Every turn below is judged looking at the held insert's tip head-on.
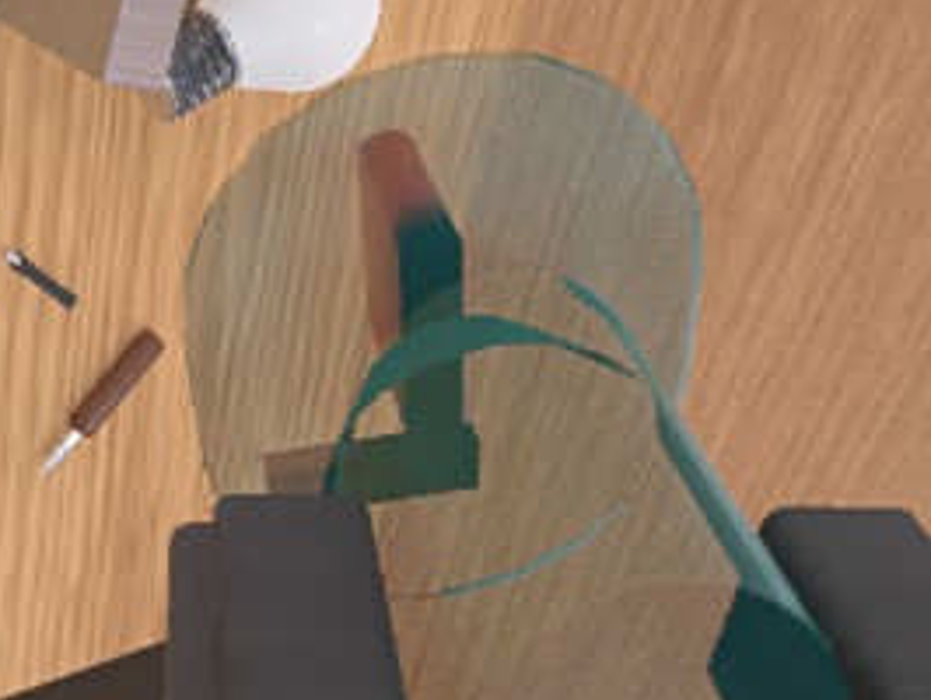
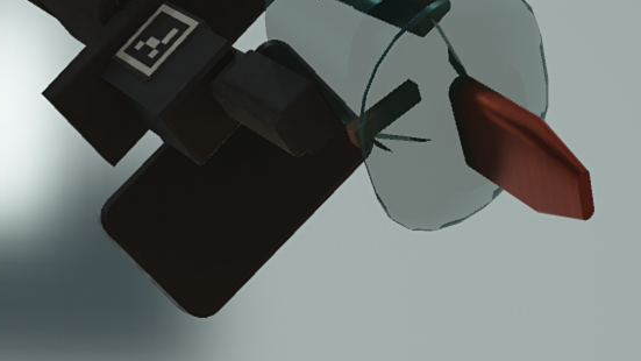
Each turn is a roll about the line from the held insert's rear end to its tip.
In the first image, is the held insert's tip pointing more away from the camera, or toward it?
away

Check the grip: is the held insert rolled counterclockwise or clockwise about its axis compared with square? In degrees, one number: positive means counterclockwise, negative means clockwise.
-10

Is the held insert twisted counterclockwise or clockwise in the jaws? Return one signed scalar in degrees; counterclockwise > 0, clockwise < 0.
-10
